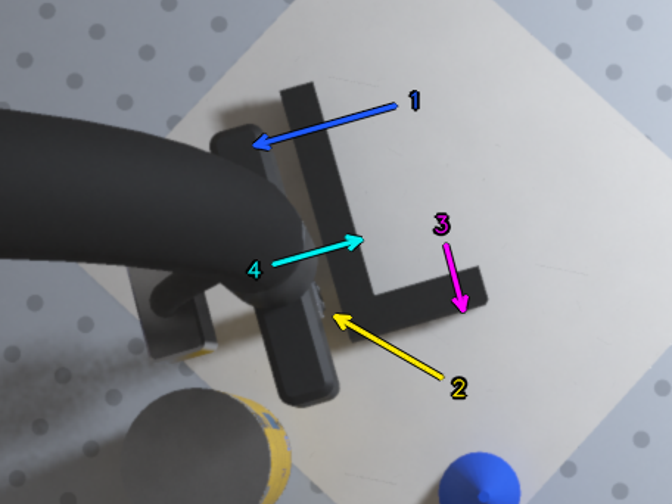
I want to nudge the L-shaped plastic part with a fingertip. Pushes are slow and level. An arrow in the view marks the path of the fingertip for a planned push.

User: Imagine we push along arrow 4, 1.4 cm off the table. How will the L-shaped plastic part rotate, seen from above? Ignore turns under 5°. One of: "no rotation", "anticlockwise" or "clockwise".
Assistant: no rotation
